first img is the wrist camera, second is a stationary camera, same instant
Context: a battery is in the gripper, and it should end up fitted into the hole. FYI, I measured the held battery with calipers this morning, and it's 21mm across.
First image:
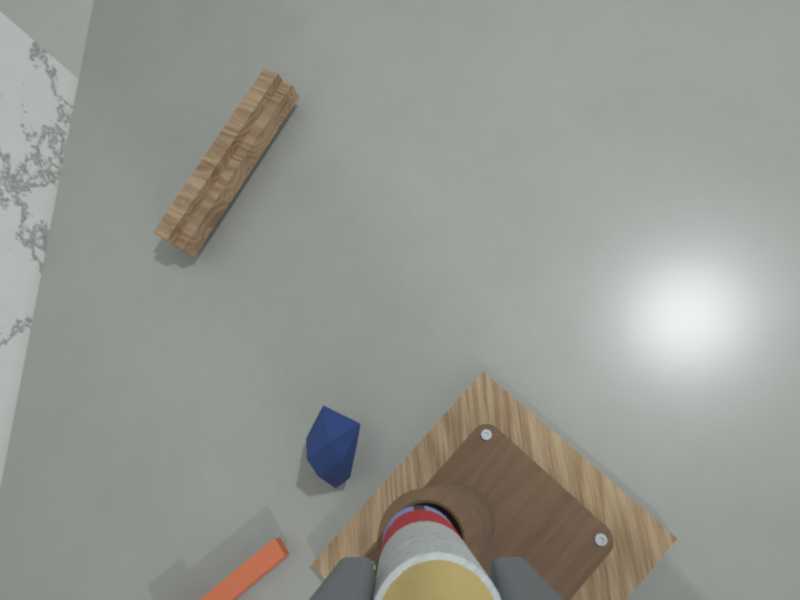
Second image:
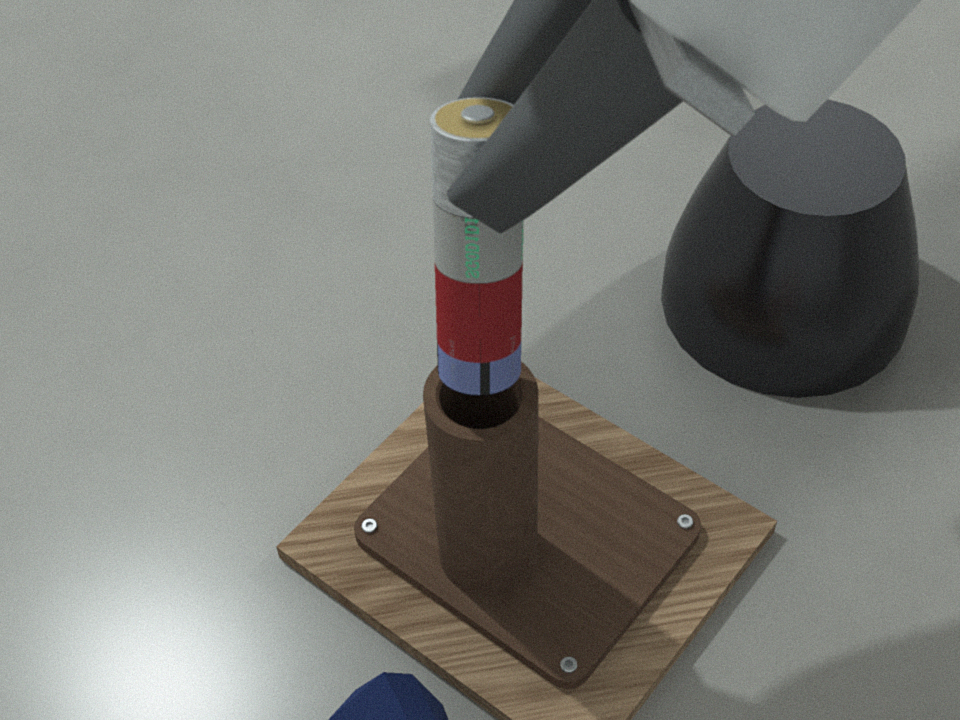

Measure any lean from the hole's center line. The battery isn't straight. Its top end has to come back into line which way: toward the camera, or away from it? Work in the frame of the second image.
toward
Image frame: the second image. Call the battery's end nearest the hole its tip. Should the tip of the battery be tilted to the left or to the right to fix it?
The tip should be tilted to the right.
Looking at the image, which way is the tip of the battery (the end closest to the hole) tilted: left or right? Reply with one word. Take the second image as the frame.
left
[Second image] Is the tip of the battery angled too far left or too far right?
Too far left
